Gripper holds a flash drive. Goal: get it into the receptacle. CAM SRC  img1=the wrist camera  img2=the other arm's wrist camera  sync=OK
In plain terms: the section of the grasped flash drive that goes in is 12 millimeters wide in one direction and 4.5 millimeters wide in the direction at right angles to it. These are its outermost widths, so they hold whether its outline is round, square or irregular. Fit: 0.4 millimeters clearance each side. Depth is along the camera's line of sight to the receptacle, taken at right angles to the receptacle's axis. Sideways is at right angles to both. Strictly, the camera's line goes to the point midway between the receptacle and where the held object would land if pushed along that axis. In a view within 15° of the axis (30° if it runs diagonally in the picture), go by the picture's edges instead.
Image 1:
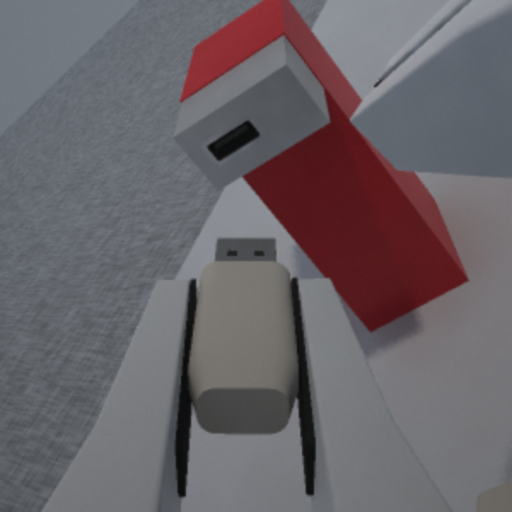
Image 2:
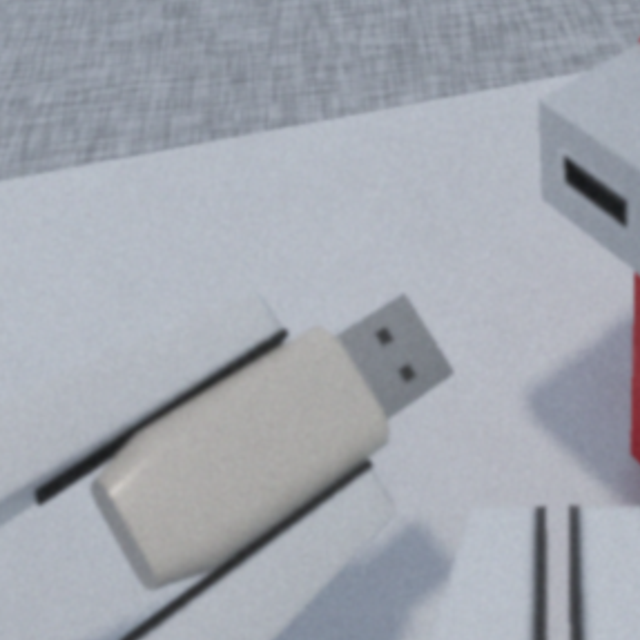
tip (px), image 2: (424, 336)
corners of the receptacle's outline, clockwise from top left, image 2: (563, 153), (628, 200), (627, 229), (564, 182)
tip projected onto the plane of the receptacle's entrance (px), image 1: (248, 174)
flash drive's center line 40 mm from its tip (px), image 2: (142, 522)
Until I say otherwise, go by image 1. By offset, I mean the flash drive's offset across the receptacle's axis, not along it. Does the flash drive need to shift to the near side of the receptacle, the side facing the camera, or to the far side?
near
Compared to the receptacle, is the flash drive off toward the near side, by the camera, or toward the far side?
Toward the far side, 9 mm.
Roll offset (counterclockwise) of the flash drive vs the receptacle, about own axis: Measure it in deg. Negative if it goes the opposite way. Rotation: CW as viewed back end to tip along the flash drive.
-35.5
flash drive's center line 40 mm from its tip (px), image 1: (243, 398)
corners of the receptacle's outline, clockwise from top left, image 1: (205, 146), (248, 119), (261, 135), (218, 161)
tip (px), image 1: (246, 247)
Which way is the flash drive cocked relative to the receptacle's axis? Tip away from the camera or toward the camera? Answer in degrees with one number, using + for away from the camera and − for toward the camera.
+6.3
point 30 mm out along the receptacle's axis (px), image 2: (414, 303)
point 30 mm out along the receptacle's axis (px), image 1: (227, 216)
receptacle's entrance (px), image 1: (233, 140)
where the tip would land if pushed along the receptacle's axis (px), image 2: (584, 234)
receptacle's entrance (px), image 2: (595, 191)
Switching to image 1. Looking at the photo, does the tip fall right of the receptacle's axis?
yes
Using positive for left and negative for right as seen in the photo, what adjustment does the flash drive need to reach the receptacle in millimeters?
+4 mm
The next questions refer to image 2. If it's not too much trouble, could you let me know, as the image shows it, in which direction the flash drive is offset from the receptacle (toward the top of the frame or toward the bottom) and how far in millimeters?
Toward the bottom of the frame, 4 mm
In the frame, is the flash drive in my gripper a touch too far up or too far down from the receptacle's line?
down
